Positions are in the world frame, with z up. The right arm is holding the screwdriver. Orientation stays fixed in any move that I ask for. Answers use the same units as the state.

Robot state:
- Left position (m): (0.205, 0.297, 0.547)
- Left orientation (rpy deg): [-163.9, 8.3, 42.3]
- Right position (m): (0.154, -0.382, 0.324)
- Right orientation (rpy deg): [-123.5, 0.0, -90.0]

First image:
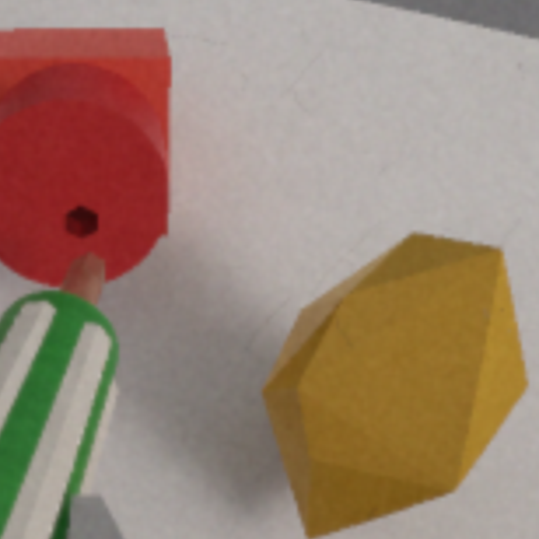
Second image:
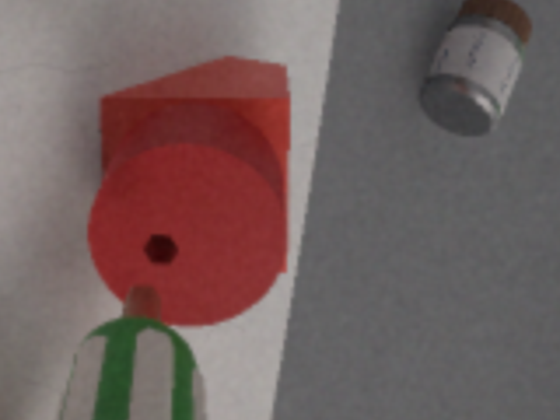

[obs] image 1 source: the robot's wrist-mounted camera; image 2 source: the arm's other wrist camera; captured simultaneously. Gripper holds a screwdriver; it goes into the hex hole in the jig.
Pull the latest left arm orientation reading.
[-163.9, 8.3, 42.3]
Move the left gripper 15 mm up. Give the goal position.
(0.205, 0.297, 0.562)
